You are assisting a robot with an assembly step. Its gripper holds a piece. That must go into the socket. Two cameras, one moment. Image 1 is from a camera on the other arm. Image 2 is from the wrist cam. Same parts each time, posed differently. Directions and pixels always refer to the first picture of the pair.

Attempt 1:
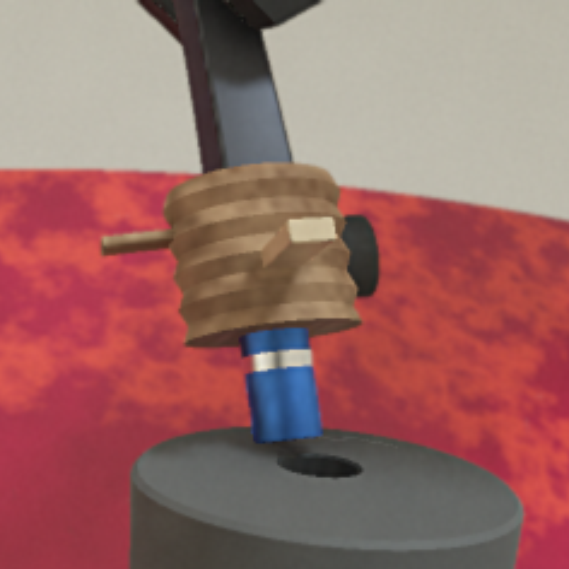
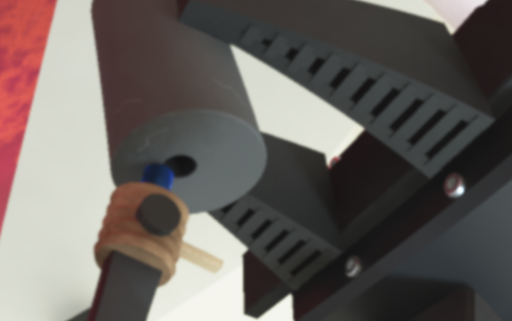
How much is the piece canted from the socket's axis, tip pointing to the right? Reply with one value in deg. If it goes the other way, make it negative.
+12

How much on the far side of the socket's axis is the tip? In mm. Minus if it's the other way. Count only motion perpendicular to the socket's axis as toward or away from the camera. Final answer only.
+2.7
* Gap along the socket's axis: 0.9 mm

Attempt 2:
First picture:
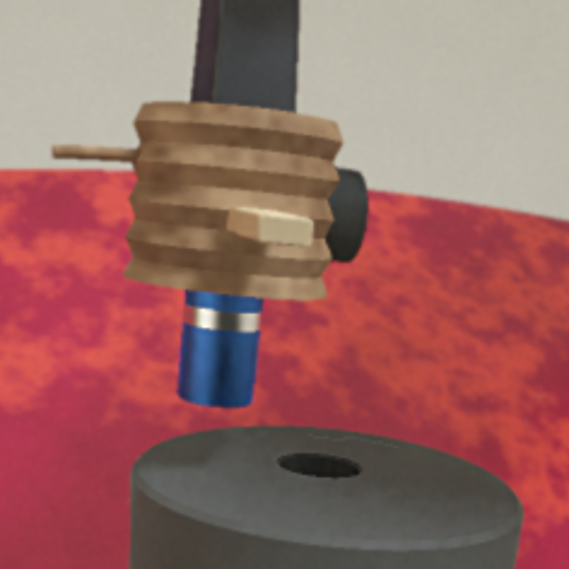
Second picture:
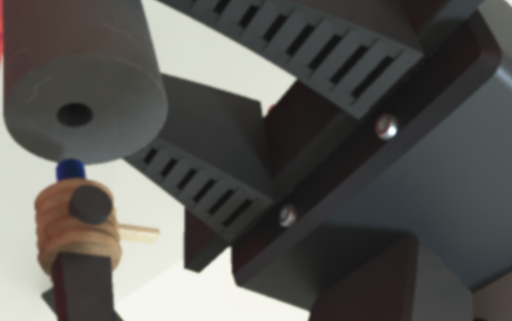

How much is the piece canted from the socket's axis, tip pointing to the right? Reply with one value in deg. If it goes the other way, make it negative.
-3

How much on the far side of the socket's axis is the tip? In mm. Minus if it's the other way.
-3.1
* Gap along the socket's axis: 4.9 mm

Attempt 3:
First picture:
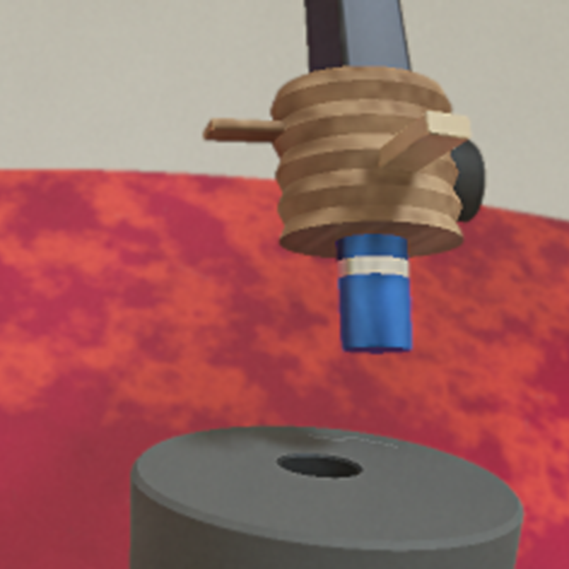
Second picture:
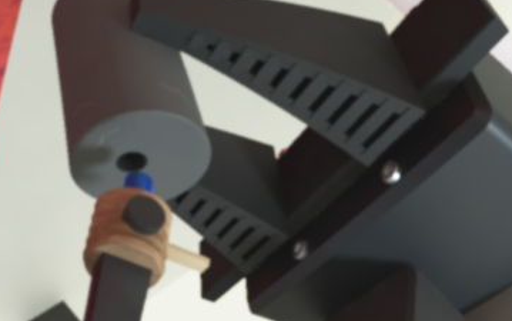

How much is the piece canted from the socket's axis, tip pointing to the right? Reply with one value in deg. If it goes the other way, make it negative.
+6

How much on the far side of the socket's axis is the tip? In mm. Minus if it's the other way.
+2.7
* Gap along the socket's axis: 8.2 mm
